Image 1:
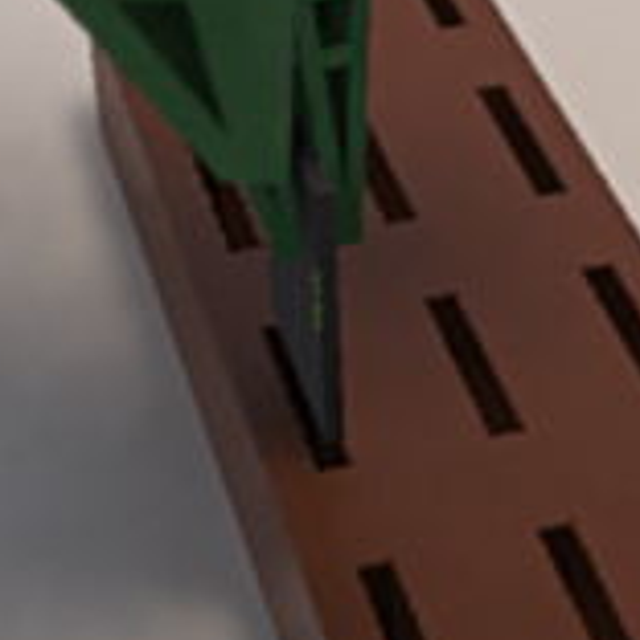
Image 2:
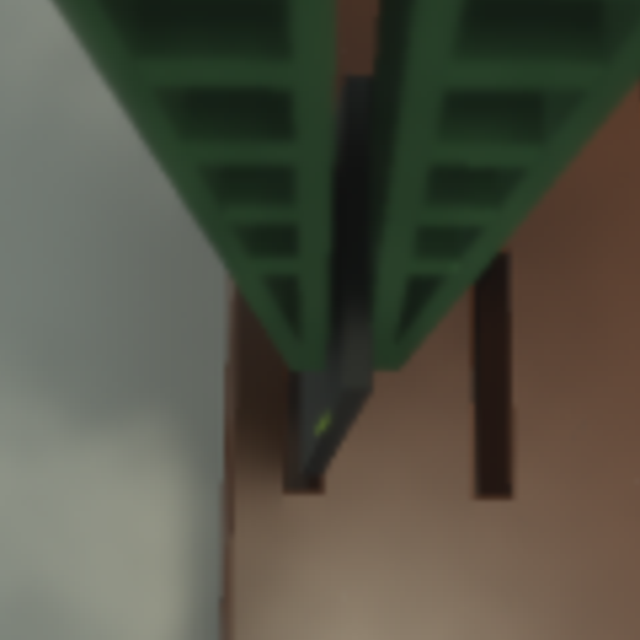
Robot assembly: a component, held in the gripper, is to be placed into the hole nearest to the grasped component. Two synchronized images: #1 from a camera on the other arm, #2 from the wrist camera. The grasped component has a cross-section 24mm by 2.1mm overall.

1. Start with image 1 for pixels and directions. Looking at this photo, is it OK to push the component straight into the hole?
Yes. It's lined up and straight, so guide it straight in.
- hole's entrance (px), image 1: (305, 393)
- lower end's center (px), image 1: (307, 373)
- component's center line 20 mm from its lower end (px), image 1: (298, 222)
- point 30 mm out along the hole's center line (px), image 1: (291, 164)
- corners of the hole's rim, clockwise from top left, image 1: (261, 327), (293, 321), (352, 464), (318, 471)
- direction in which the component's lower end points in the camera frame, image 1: [0.00, 0.75, 0.66]
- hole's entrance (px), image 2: (305, 364)
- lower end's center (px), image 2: (312, 355)
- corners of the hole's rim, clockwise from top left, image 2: (288, 240), (325, 242), (323, 492), (285, 490)
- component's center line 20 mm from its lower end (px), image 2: (338, 285)
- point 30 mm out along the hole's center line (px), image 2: (344, 253)
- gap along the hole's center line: 2.6 mm
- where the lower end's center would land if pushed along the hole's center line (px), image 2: (310, 362)
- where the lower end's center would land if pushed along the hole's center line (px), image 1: (308, 391)
